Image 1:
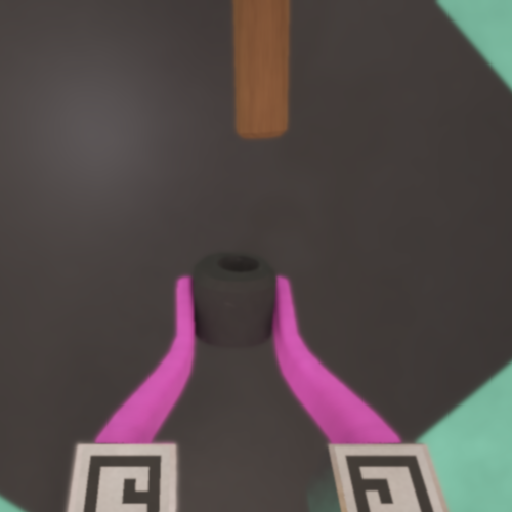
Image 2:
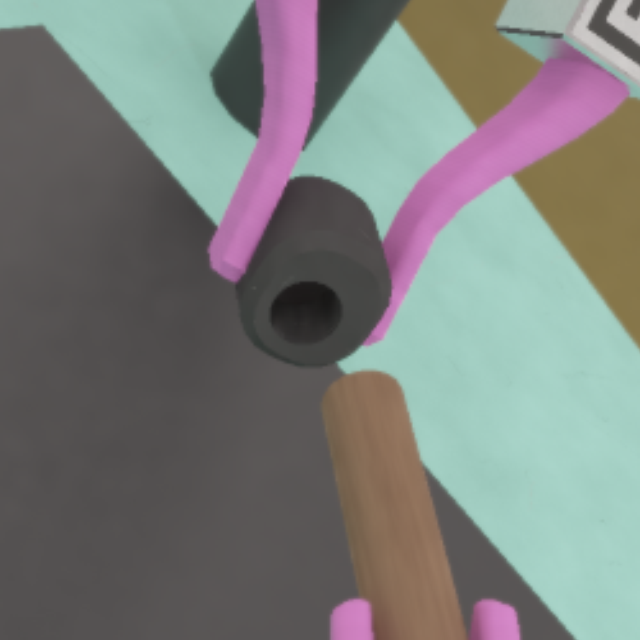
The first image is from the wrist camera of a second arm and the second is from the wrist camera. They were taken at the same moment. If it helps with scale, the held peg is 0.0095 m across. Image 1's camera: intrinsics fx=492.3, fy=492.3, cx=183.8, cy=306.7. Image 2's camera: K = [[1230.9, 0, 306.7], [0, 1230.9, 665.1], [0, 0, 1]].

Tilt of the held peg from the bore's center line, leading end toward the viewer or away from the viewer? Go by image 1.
Toward
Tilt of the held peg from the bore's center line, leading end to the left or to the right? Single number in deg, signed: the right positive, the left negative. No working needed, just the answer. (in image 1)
4
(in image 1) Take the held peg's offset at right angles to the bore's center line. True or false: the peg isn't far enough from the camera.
True
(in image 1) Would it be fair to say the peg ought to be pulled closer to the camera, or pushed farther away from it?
pushed
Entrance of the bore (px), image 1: [238, 263]
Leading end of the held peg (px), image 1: [261, 136]
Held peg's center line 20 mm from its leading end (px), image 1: [261, 15]
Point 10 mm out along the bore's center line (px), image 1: [240, 222]
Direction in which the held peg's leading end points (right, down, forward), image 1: [0.07, 0.91, 0.41]
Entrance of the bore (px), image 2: [306, 313]
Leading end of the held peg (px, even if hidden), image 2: [361, 395]
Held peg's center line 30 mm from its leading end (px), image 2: [408, 599]
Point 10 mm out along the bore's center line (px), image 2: [314, 357]
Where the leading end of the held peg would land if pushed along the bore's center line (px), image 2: [329, 255]
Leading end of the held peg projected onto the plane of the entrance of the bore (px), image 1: [251, 279]
